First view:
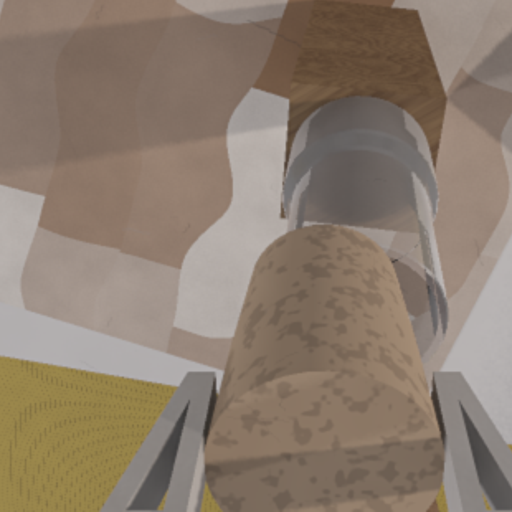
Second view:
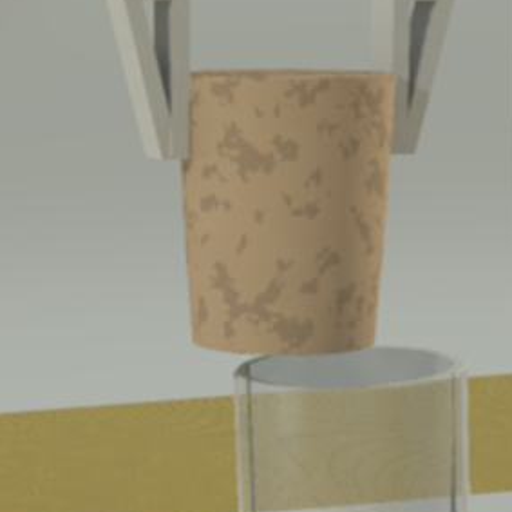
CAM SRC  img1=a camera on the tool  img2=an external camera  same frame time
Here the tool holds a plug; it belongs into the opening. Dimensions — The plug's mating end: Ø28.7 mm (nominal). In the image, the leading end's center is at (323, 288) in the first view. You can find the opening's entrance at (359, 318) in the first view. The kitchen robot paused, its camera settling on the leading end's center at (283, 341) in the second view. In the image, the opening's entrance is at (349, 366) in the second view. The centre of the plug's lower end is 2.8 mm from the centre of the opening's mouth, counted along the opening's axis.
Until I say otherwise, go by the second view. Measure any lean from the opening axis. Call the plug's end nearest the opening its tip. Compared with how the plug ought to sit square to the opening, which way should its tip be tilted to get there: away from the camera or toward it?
Away from the camera

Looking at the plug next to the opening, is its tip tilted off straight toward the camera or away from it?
Its tip is tilted off toward the camera.

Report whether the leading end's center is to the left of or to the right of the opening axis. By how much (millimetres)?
Left, 9.2 mm

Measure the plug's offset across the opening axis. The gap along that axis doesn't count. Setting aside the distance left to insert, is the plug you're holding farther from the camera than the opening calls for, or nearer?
Farther

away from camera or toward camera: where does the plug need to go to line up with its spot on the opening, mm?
toward camera, 5.4 mm

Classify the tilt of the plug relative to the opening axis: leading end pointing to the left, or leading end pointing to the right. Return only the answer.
Left

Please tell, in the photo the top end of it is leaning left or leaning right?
right
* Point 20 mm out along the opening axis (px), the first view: (359, 401)
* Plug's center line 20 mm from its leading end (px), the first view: (324, 368)
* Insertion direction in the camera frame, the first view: [0.05, -0.36, 0.93]
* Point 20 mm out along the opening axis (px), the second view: (345, 223)
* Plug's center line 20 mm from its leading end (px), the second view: (284, 200)
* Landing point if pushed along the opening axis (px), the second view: (284, 361)
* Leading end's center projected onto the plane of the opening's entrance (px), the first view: (324, 278)
